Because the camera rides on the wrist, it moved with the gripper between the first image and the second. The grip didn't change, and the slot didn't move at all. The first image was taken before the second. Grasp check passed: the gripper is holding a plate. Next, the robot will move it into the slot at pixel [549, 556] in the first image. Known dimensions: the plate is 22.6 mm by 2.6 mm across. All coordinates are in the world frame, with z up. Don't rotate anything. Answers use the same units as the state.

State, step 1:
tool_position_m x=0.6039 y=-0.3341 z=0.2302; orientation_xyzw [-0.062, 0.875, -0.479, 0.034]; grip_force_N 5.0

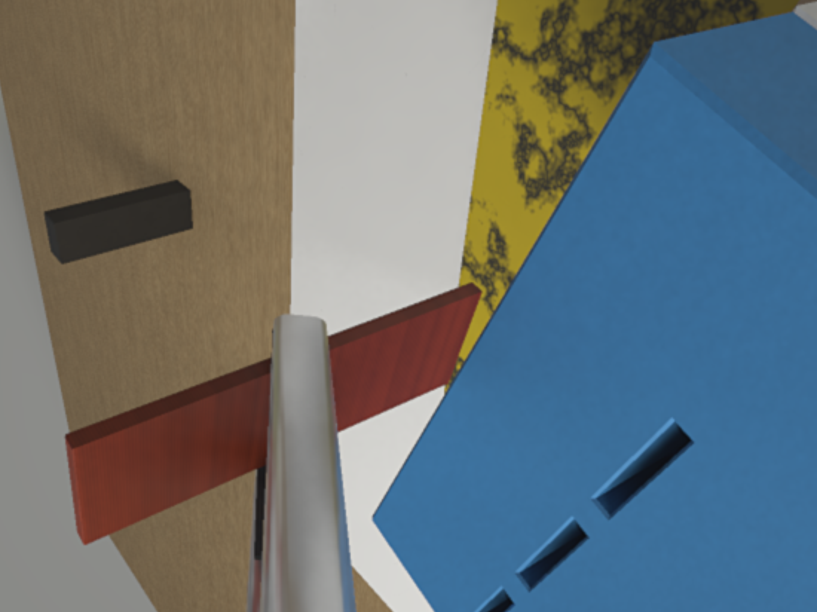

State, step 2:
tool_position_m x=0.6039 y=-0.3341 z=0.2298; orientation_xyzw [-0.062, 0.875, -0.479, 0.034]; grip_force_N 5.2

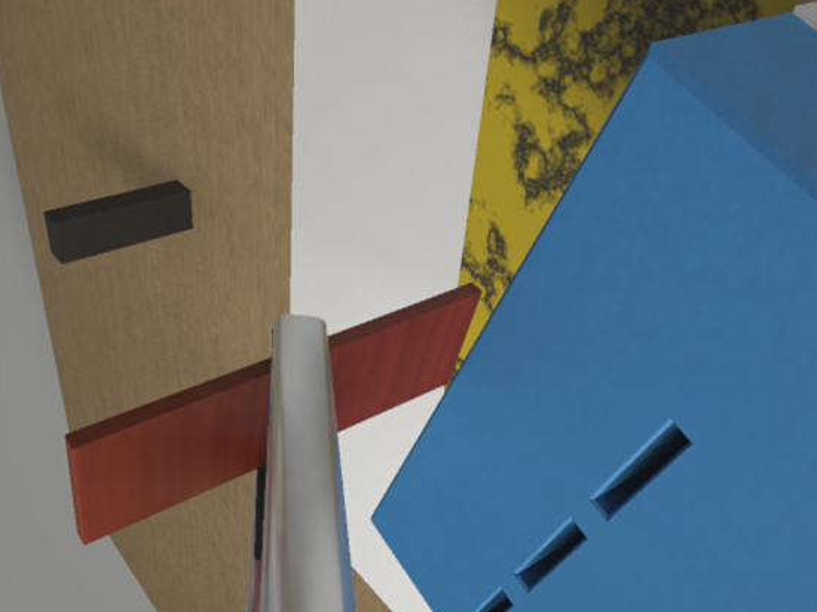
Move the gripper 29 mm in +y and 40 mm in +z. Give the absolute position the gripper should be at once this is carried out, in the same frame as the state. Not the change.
x=0.6039 y=-0.3051 z=0.2698
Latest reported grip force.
5.2 N
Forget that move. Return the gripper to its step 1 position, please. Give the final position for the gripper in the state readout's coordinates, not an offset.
x=0.6039 y=-0.3341 z=0.2302
